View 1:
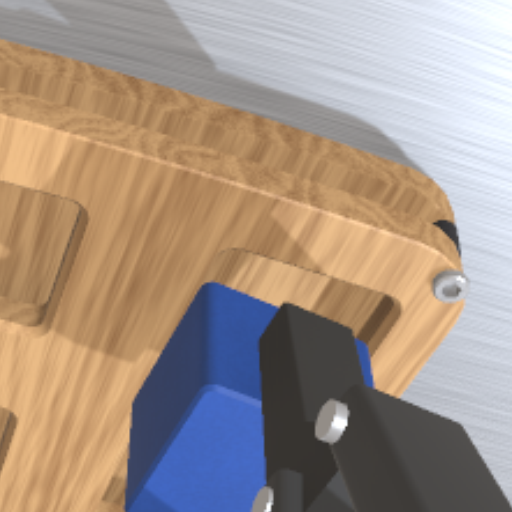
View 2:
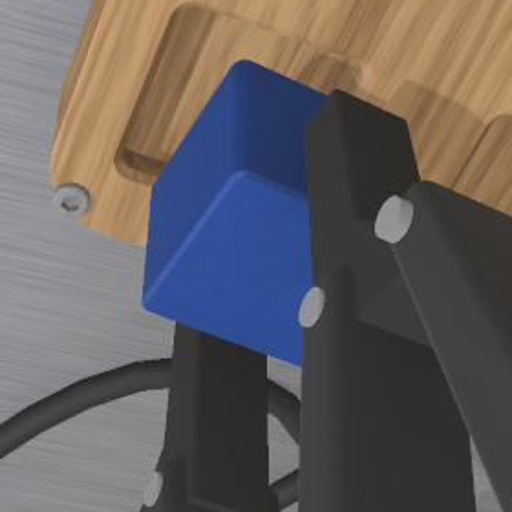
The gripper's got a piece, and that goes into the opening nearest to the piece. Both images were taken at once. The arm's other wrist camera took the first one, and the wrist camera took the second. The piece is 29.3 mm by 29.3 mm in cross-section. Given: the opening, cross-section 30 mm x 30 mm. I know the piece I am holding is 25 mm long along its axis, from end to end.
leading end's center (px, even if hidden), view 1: (247, 375)
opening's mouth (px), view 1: (279, 338)
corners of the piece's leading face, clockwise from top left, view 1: (207, 280), (367, 344), (282, 457), (133, 404)
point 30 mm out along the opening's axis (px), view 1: (276, 482)
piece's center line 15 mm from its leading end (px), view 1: (250, 439)
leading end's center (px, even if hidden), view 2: (277, 162)
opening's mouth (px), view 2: (241, 120)
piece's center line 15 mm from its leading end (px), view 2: (279, 231)
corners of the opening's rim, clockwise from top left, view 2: (184, 5), (369, 70), (290, 222), (118, 169)
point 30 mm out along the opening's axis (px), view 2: (253, 233)
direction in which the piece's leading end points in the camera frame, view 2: [0.02, -0.70, 0.71]
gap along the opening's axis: 10 mm
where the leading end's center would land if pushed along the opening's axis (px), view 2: (272, 129)
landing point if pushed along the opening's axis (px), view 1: (249, 330)
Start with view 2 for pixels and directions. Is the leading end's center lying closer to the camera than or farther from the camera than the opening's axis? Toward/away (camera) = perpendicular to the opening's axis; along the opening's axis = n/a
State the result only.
farther
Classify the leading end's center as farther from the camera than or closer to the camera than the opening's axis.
farther
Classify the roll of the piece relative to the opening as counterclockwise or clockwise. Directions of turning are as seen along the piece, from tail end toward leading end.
clockwise
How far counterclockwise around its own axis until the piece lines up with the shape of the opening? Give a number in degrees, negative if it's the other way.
6.3
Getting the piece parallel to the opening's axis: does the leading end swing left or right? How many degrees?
4.2 degrees left
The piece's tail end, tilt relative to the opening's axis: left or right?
left
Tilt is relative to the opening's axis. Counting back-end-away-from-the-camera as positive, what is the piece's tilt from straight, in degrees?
7.5 degrees
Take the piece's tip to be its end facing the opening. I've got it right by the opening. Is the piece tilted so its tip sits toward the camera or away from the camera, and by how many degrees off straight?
Tip toward the camera, 7.5°
